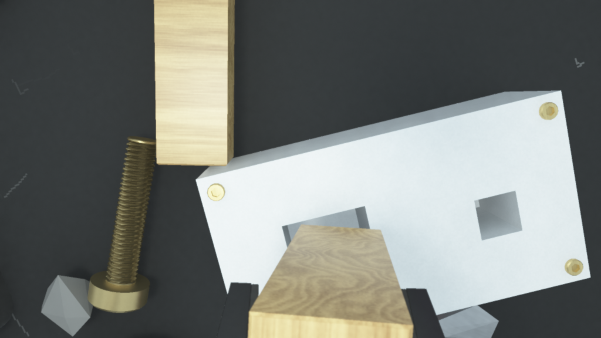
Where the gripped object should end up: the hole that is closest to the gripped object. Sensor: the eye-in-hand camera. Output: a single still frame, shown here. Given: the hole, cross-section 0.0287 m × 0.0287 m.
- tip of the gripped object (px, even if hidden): [338, 265]
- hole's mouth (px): [332, 256]
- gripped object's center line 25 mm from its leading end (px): [336, 287]
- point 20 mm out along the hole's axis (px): [339, 276]
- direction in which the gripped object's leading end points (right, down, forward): [0.10, -0.06, 0.99]
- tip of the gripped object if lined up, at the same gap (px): [336, 265]
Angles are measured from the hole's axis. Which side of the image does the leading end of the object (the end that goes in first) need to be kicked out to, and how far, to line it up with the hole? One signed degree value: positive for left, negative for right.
6°
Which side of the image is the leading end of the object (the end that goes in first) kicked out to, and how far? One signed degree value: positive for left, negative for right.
-6°
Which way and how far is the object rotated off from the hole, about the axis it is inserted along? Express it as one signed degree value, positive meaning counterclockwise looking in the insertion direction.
-16°
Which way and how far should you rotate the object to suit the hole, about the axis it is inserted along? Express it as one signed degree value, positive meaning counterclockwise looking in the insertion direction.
+16°
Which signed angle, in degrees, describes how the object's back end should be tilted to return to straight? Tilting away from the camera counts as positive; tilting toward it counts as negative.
+7°
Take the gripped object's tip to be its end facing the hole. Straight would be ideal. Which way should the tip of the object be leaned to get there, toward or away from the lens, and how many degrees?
Toward the lens, 7°
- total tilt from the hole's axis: 9 degrees
